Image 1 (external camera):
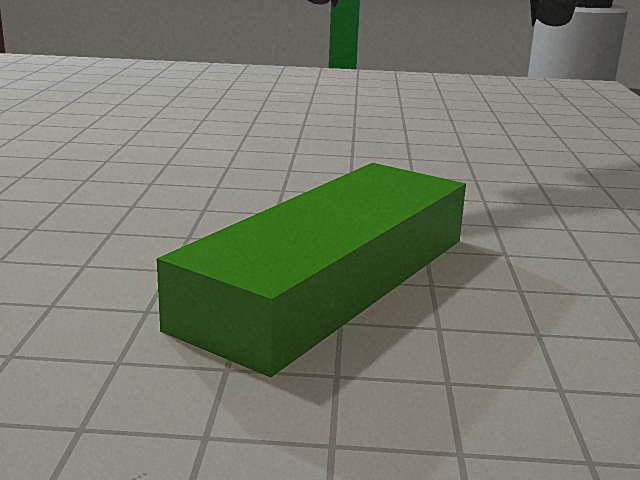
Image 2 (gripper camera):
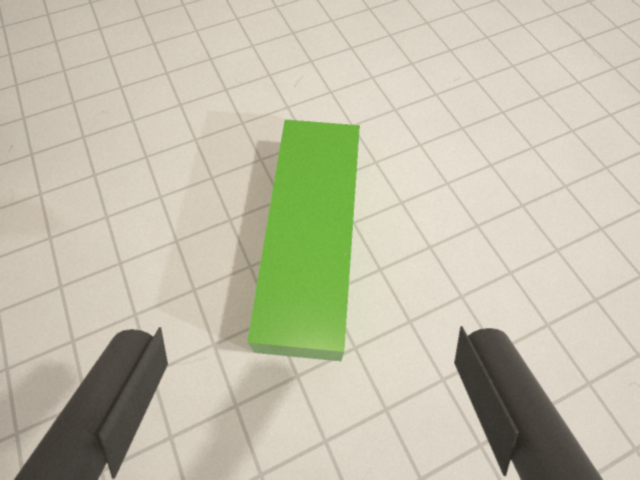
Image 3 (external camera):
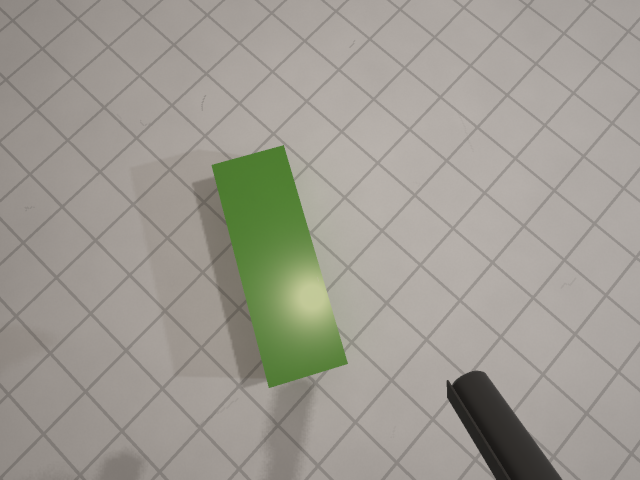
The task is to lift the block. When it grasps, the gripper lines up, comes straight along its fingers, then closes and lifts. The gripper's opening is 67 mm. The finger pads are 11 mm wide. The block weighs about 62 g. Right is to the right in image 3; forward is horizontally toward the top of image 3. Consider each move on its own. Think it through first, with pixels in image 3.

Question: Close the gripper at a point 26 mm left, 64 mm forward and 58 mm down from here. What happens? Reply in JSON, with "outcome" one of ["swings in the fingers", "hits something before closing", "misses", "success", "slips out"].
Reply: Open fingertips: [204, 270] and [341, 216]
Their height above the table: 14 mm
Way in: clear.
The fingers overlap it by 16 mm from their tips.
Width at the pads: 35 mm
Once gripped, the pads press on it about 5° from head-on.
Weight: about 62 g
Center of mass: [279, 262]
The pads can hold that.
Answer: {"outcome": "success"}

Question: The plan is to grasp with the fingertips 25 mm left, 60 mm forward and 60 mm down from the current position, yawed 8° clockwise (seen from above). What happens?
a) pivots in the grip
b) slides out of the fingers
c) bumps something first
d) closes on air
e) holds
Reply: Open fingertips: [205, 269] and [347, 234]
Their height above the table: 12 mm
Way in: clear.
The fingers overlap it by 19 mm from their tips.
Width at the pads: 34 mm
Once gripped, the pads press on it head-on.
Weight: about 62 g
Center of mass: [279, 262]
The pads can hold that.
Answer: e

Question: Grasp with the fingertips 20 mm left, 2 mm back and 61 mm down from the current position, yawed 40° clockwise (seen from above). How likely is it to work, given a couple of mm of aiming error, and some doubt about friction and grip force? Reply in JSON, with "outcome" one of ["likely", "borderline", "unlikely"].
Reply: Open fingertips: [212, 367] and [357, 418]
Their height above the table: 10 mm
Way in: clear.
The fingers overlap it by 1 mm from their tips.
They only catch its edge, so the first finger pushes it aside.
Answer: {"outcome": "unlikely"}

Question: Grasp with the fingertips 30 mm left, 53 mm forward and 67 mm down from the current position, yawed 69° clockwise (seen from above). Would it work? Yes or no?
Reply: Open fingertips: [220, 218] and [313, 320]
Their height above the table: 4 mm
Way in: a finger hits the block at [268, 367].
Answer: No

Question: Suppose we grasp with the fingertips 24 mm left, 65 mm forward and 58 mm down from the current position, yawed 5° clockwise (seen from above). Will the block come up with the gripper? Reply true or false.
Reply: Open fingertips: [206, 260] and [347, 219]
Their height above the table: 13 mm
Way in: clear.
The fingers overlap it by 16 mm from their tips.
Width at the pads: 33 mm
Once gripped, the pads press on it head-on.
Weight: about 62 g
Center of mass: [279, 262]
The pads can hold that.
Answer: true

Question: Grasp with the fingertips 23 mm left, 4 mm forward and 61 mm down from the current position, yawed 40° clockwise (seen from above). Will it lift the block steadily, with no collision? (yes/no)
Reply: Open fingertips: [208, 354] and [352, 405]
Their height above the table: 11 mm
Way in: clear.
The fingers overlap it by 8 mm from their tips.
They meet a corner or a slope.
That's too steep for friction to hold.
Answer: no

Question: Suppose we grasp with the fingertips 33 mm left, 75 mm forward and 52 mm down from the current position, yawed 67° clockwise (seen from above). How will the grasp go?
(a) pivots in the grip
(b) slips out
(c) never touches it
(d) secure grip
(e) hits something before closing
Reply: Open fingertips: [205, 167] and [309, 270]
Their height above the table: 19 mm
Way in: a finger hits the block at [297, 283].
Answer: e
